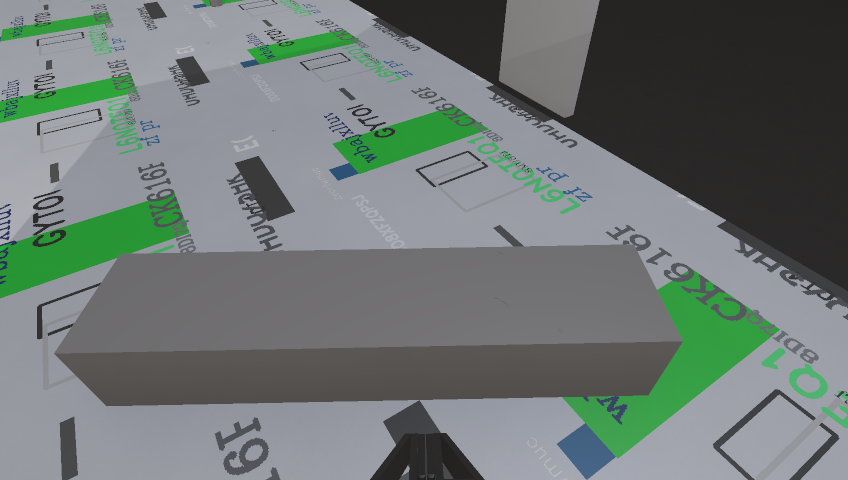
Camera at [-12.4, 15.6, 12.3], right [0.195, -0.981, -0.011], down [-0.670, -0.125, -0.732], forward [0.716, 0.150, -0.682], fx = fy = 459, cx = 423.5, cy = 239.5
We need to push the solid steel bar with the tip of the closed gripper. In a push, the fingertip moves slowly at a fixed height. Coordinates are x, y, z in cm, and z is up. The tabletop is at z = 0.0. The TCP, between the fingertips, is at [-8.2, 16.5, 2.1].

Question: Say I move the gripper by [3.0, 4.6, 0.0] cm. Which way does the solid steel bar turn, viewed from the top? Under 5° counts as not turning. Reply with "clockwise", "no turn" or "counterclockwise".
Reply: clockwise

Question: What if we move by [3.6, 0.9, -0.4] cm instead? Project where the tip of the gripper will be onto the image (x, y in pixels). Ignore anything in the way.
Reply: [418, 322]

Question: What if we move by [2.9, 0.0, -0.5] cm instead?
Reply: [446, 347]

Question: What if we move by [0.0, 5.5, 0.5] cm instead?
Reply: [193, 391]

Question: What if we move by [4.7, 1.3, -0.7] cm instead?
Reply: [414, 297]

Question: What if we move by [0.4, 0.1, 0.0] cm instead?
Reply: [424, 427]

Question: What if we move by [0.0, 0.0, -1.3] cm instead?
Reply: [426, 469]
